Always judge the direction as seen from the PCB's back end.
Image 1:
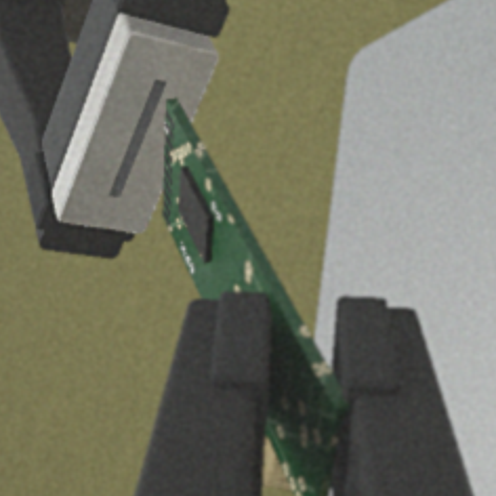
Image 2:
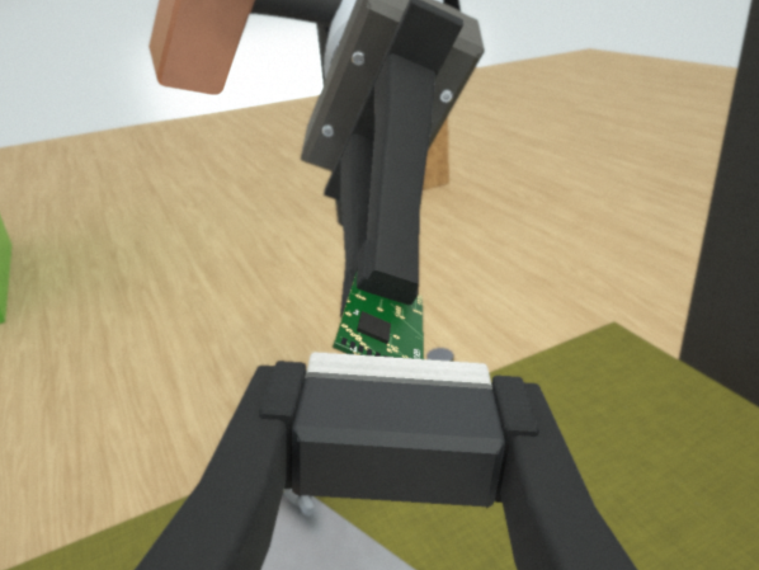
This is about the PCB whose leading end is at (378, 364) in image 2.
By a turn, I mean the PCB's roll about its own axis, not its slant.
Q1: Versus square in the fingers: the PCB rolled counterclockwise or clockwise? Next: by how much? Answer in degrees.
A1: 3.2° clockwise
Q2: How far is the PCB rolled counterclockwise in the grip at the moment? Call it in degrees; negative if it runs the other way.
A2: -3.2
